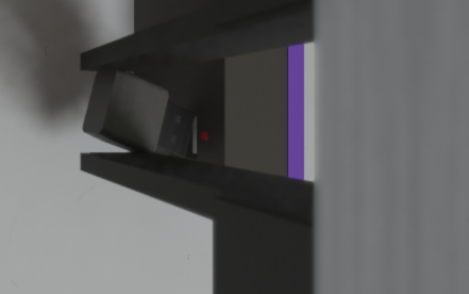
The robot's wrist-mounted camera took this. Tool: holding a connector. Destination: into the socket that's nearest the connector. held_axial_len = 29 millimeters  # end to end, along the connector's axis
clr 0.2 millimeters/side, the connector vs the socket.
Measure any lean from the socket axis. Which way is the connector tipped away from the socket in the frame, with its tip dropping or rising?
dropping

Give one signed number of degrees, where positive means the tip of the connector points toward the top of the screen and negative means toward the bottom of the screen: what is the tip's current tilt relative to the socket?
-18

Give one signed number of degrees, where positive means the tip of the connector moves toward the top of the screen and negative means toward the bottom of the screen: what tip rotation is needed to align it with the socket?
18
